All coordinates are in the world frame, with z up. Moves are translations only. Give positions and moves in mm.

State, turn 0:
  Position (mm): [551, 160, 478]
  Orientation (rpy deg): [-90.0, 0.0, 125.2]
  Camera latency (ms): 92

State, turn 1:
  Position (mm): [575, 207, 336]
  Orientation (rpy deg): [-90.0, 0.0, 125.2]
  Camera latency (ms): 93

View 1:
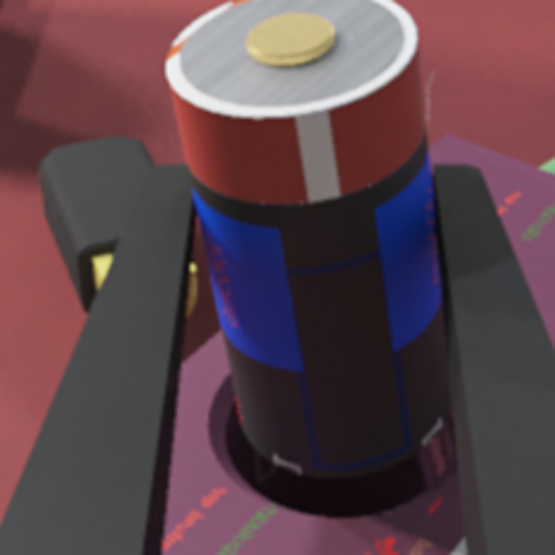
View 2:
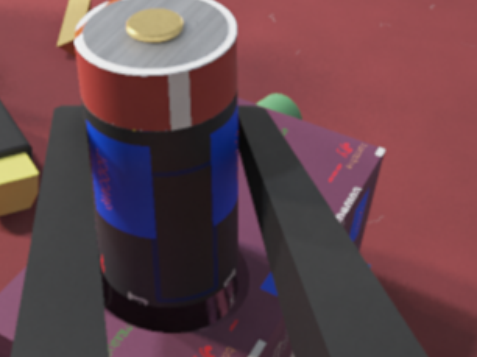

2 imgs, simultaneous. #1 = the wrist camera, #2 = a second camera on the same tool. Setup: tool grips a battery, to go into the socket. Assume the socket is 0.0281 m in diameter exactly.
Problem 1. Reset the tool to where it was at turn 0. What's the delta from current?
[-24, -47, 142]
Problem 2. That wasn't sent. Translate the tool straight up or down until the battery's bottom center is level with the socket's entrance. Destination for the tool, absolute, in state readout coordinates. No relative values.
[575, 207, 333]
